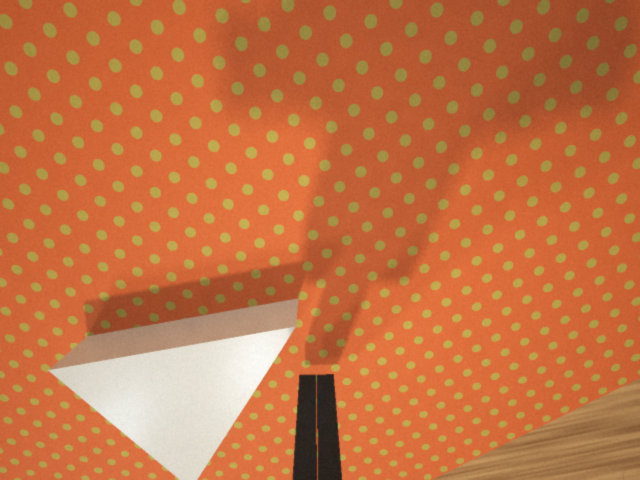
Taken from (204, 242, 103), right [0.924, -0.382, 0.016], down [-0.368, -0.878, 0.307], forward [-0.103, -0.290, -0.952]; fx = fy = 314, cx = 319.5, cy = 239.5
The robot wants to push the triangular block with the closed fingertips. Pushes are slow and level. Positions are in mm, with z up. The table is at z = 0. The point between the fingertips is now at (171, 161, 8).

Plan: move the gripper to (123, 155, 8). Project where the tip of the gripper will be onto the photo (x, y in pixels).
(210, 433)

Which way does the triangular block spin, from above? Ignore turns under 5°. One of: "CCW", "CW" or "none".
CW
